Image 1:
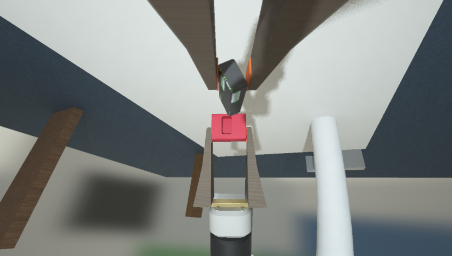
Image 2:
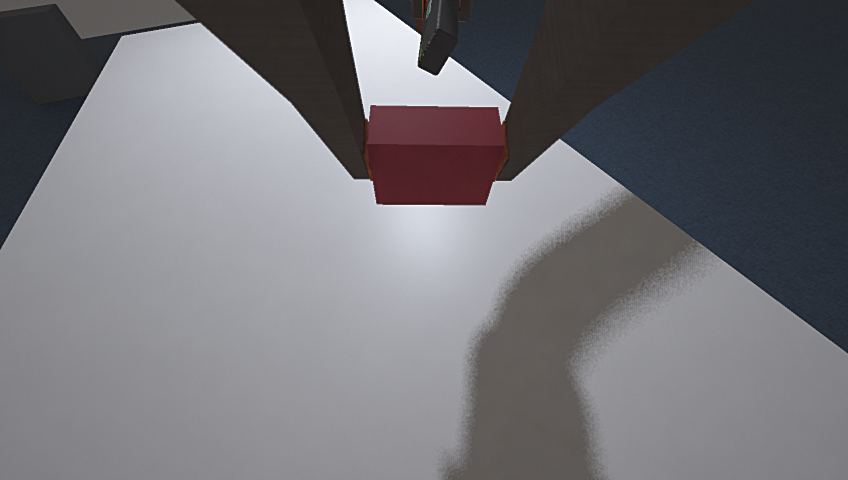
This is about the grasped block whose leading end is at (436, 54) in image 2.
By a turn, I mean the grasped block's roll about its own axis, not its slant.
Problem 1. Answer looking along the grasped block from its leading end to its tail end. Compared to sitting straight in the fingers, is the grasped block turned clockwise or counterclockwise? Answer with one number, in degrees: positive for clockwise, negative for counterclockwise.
25

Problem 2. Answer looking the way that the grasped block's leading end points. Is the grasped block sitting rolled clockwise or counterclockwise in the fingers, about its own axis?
Counterclockwise

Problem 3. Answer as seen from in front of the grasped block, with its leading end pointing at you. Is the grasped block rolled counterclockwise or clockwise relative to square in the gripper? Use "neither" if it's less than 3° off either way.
Clockwise

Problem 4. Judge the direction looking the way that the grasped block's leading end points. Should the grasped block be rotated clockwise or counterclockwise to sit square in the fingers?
Clockwise
